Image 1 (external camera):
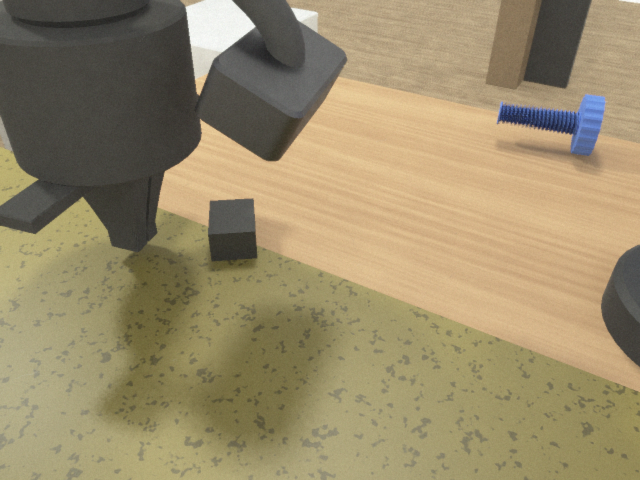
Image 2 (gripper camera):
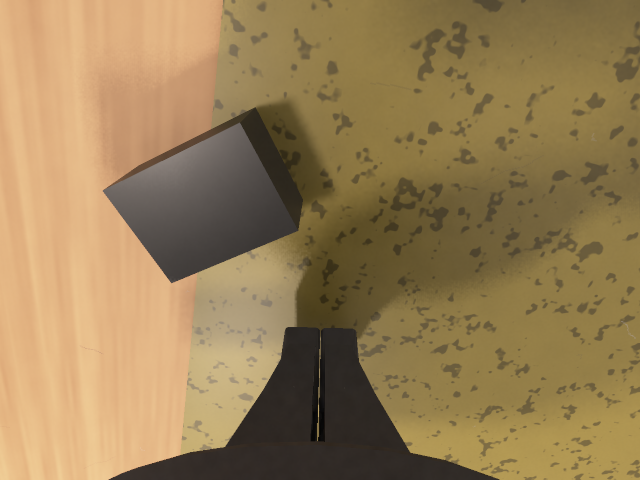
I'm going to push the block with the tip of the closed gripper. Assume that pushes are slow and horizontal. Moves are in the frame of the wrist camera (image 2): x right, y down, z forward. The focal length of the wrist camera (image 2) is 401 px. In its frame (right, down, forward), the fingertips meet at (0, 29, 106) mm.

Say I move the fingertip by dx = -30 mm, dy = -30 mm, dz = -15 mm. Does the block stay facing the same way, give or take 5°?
No.

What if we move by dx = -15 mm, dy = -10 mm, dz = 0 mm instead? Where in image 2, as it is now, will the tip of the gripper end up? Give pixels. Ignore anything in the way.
(264, 313)
